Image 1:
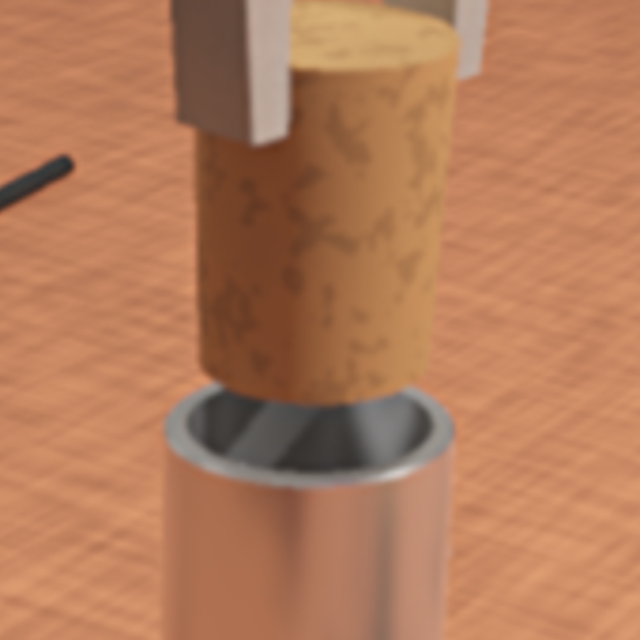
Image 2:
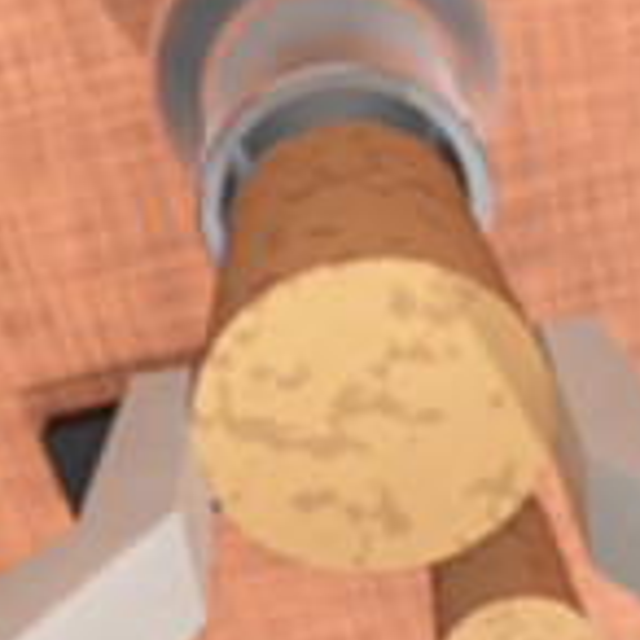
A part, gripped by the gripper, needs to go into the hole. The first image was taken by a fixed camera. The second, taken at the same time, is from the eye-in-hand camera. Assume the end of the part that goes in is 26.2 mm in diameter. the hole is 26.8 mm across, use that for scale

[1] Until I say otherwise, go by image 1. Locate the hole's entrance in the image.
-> (311, 422)

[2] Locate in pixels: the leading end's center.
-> (314, 359)

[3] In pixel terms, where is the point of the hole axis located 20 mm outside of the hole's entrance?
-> (318, 251)

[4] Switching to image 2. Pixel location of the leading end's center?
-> (348, 237)

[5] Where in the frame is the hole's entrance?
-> (345, 208)

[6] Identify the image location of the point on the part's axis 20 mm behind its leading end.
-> (361, 326)

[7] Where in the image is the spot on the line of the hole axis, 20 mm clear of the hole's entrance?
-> (356, 288)

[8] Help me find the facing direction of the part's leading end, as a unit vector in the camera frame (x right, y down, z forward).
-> [-0.06, -0.47, 0.88]

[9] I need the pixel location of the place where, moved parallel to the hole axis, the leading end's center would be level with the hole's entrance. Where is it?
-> (344, 209)

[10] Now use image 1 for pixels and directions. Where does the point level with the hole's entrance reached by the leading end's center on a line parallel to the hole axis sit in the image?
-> (312, 422)
